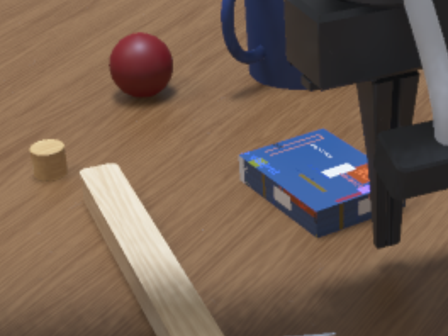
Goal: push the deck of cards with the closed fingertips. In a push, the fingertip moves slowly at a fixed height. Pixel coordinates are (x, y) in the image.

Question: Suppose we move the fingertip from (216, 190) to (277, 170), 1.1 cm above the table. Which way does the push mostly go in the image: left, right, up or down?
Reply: right

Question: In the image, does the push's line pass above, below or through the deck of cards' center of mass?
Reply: Above it

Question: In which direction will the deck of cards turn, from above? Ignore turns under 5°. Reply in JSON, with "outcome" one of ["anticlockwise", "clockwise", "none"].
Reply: {"outcome": "clockwise"}
